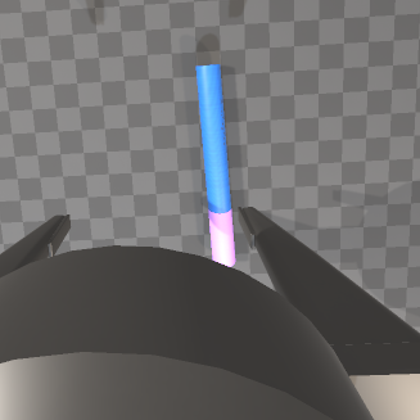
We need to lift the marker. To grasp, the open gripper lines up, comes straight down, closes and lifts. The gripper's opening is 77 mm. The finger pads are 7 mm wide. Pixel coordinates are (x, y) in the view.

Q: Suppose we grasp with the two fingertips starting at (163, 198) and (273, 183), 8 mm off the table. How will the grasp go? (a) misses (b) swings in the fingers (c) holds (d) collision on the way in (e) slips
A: c
